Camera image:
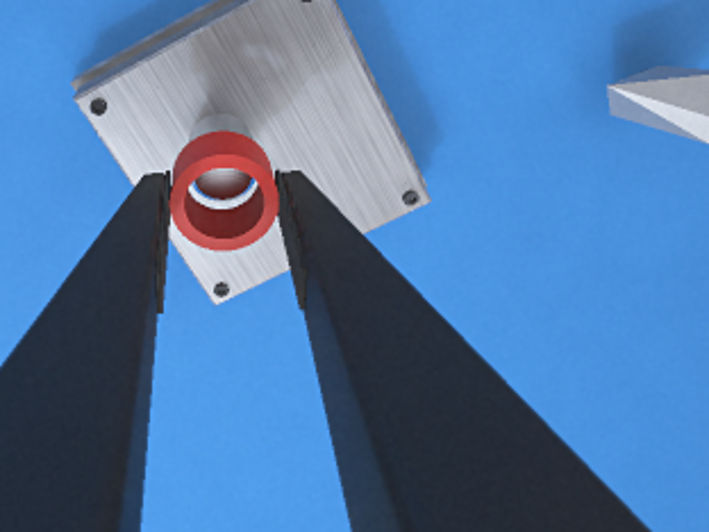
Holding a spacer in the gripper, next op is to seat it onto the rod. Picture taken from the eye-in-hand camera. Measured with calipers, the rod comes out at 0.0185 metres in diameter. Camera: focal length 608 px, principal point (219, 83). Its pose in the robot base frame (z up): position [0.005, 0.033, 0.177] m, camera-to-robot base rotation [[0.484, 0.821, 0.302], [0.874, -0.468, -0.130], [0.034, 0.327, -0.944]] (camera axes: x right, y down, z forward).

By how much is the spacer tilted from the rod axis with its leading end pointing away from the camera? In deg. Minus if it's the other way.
0
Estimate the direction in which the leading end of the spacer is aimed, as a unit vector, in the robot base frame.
[0.00, 0.00, -1.00]
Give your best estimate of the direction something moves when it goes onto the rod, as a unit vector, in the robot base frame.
[0.00, 0.00, -1.00]
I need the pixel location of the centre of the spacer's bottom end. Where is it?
(222, 176)
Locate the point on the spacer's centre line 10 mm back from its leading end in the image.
(223, 195)
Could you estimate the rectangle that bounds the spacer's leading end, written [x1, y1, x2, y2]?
[172, 130, 271, 220]
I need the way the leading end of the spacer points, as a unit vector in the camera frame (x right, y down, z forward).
[-0.03, -0.32, 0.95]
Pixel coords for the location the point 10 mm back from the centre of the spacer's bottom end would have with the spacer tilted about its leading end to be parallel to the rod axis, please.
(223, 195)
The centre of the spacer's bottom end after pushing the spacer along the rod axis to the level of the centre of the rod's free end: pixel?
(221, 173)
